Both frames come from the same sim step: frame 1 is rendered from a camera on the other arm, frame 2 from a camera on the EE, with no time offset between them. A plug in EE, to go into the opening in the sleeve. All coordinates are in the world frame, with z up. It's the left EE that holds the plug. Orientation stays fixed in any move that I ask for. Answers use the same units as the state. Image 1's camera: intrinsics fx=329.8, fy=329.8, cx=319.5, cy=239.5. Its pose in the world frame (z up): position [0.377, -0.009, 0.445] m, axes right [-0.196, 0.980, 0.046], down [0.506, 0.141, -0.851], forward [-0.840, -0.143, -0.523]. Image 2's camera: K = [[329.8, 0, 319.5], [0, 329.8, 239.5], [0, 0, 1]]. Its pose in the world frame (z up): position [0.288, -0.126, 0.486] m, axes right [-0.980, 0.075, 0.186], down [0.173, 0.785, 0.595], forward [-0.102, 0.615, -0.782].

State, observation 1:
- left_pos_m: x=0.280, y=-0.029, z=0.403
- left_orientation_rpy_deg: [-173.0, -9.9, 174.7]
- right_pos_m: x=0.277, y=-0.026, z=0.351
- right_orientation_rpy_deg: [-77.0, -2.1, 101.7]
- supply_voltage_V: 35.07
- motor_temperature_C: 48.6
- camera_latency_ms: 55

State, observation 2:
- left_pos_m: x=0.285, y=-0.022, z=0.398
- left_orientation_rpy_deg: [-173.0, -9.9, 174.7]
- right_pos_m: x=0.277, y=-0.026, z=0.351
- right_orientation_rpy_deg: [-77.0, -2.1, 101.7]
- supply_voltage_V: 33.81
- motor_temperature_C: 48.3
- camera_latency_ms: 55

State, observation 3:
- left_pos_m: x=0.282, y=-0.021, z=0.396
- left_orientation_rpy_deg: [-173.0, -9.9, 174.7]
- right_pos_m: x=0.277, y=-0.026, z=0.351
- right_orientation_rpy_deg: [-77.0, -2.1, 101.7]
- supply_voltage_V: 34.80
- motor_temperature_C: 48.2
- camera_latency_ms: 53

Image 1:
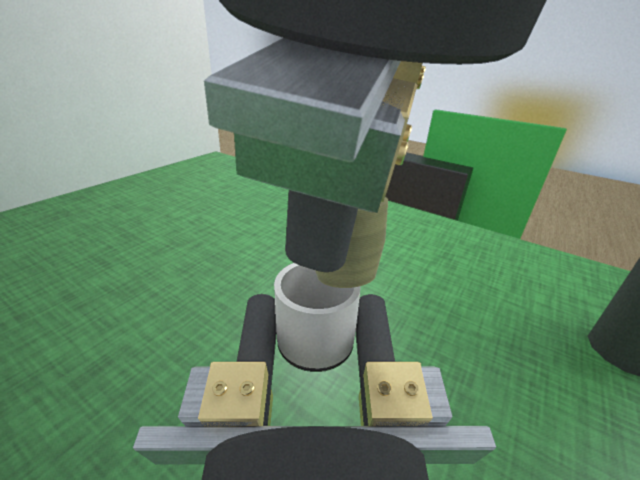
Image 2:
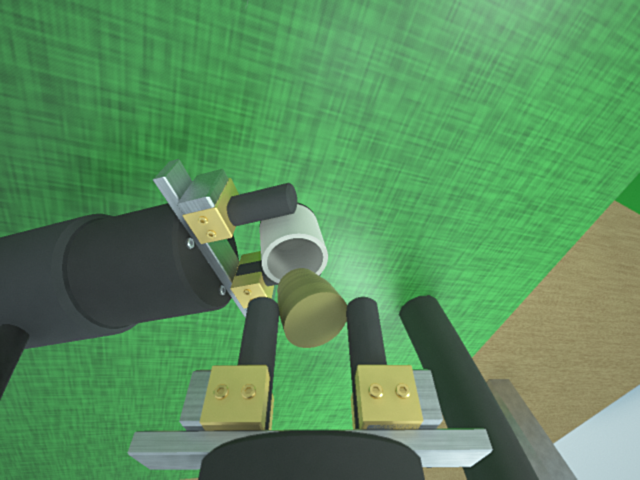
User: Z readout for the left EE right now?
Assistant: 0.396
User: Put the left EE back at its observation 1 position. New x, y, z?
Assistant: x=0.280, y=-0.029, z=0.403
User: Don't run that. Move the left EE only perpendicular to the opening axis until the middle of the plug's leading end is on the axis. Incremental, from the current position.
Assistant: x=-0.001, y=-0.010, z=0.000
